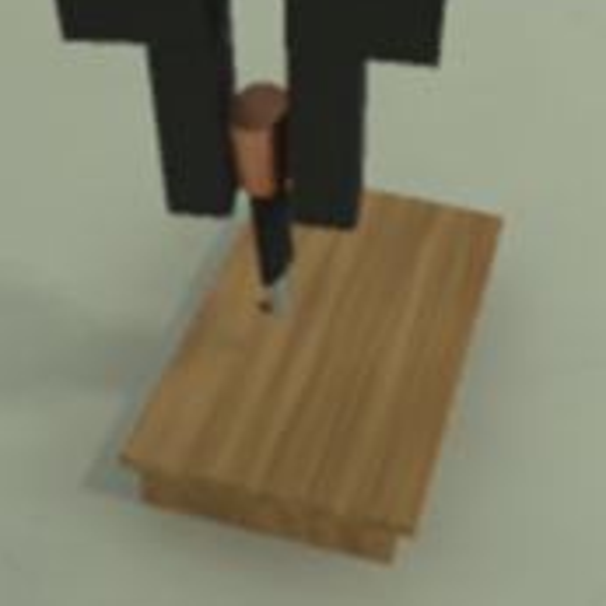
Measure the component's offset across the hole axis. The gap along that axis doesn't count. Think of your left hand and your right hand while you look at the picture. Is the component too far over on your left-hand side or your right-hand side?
It's too far over on the right-hand side.
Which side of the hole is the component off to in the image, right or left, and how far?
Right, 3.3 mm
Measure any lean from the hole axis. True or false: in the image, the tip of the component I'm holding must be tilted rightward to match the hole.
False
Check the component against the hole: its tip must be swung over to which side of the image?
Left
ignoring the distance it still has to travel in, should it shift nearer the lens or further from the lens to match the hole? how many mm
further from the lens, 17.1 mm
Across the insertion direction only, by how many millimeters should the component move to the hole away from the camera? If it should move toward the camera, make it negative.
+17.1 mm
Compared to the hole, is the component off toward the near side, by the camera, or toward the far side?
Toward the near side, 17.1 mm.
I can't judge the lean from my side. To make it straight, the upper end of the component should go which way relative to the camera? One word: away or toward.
away
